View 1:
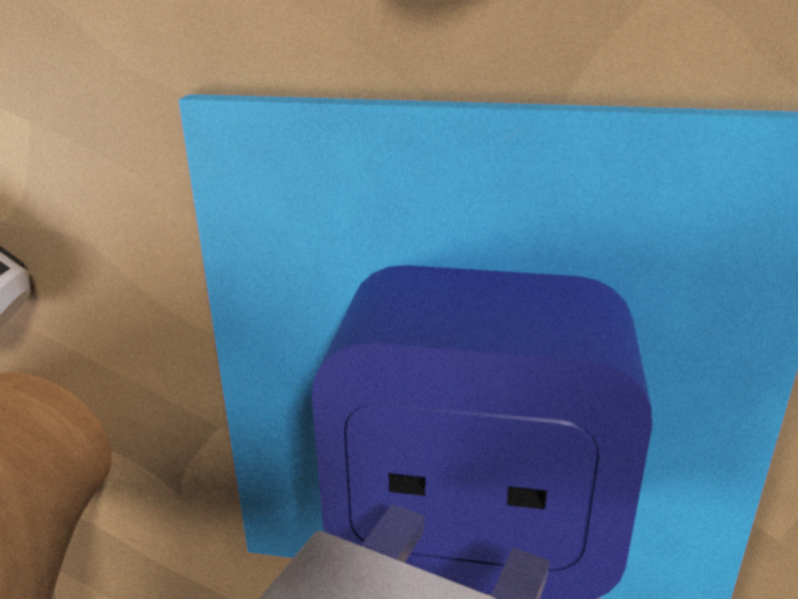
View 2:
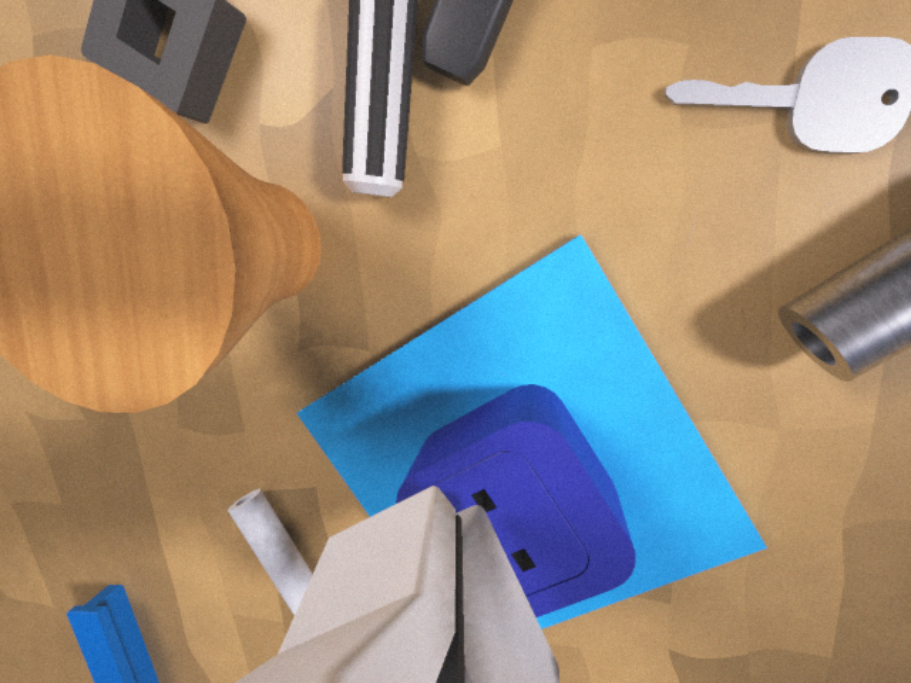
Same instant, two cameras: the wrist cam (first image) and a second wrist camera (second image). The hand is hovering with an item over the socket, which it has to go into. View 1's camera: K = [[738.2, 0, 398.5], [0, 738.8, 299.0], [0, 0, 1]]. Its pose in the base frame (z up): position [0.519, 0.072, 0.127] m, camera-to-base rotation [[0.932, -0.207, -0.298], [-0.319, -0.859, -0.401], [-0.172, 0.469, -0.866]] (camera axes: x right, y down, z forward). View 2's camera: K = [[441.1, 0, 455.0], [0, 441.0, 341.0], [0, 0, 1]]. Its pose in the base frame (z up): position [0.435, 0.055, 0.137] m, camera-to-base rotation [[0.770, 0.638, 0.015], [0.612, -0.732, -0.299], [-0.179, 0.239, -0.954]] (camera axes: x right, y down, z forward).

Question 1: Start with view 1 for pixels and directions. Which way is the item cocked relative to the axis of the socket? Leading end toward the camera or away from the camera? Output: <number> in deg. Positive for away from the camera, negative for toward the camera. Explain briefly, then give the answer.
Leading end at [467, 538]
10 mm back along its center line: [446, 576]
If it were straight, that would be at [461, 586]
The difference has a component of 4.7 px toward the camera
At about 4.39 px/mm, that's 4.7 / 4.39 = 1.1 mm
Its tail end leans asin(1.1 / 10) = 6° that way, so its leading end points away from the camera
=> 6
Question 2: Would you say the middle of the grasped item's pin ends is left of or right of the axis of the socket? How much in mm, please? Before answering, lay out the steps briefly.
Leading end at [467, 538], socket at [466, 491]
Gap along the axis ≈ 11.2 mm
Pushed straight in, it lands at [473, 492]
Its miss has a component of 7.3 px right
Scale that way ≈ 5.5 px/mm
Offset = 7.3 / 5.5 = 1.3 mm
=> Right, 1.3 mm
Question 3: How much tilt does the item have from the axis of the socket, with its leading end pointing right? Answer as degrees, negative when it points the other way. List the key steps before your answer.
Leading end at [467, 538]
10 mm back along its center line: [446, 576]
If it were straight, that would be at [461, 586]
The difference has a component of 16.1 px left
At about 6.36 px/mm, that's 16.1 / 6.36 = 2.5 mm
Its tail end leans asin(2.5 / 10) = 14° that way, so its leading end points right
=> 14
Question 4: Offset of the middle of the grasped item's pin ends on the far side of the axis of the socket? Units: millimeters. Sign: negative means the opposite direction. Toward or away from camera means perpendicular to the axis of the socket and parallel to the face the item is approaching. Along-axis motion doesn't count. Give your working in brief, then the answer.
View 1: leading end at [467, 538], socket at [466, 491]
View 2: leading end at [502, 562], socket at [503, 531]
Let g be the gap along the axis, d the offset away from view 1's camera, and s the offset to the right in view 1
s ≈ 1.3 mm
In view 1 it looks 7.7 mm out along the axis: 0.68 g + 0.73 d - 0.01 s = 7.7
In view 2 it looks 0.6 mm across the axis (right is positive): -0.83 d + 0.56 s = 0.6
Solving: g = 11.2 mm, d = 0.2 mm
=> 0.2
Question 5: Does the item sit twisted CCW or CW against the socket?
It sits twisted 4° CW.
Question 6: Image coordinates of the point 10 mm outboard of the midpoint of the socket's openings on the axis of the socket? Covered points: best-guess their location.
[460, 531]
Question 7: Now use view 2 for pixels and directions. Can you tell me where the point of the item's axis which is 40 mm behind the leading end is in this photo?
[480, 661]
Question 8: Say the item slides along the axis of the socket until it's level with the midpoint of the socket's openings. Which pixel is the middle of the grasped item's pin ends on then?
[505, 534]
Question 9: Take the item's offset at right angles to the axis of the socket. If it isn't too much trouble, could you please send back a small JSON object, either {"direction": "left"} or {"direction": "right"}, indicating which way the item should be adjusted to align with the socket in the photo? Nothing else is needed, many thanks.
{"direction": "left"}
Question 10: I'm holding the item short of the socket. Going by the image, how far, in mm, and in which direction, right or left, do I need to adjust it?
0.6 mm, left
